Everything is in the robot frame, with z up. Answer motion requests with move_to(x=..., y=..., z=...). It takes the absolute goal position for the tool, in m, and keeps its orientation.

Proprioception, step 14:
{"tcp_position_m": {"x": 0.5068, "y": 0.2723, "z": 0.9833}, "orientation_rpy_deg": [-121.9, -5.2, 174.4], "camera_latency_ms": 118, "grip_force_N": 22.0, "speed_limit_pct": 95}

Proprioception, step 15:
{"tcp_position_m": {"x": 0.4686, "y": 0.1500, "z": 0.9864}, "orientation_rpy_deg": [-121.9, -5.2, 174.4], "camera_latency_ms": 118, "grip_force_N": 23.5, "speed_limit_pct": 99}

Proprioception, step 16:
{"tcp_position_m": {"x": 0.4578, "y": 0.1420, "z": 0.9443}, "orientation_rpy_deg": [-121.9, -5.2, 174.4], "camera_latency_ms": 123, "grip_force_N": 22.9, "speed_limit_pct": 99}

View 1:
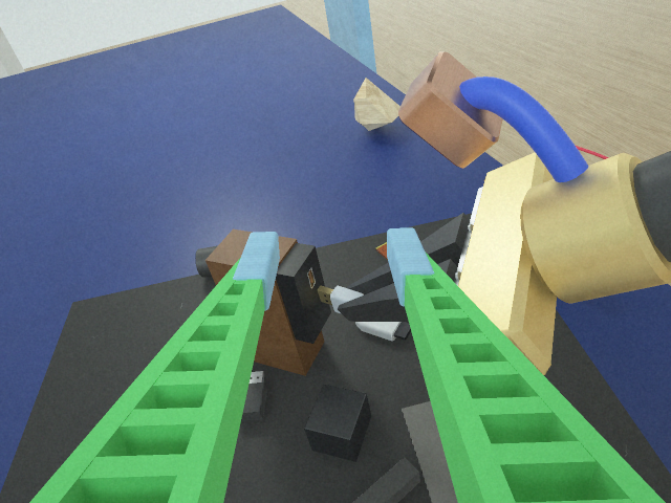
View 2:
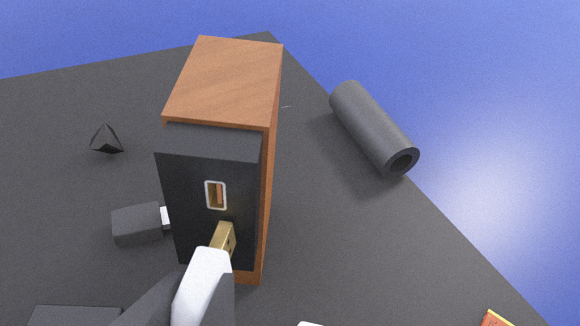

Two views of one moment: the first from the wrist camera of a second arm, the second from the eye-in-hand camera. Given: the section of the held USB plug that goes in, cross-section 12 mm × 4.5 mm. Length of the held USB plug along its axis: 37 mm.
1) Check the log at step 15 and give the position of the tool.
{"x": 0.4686, "y": 0.1500, "z": 0.9864}
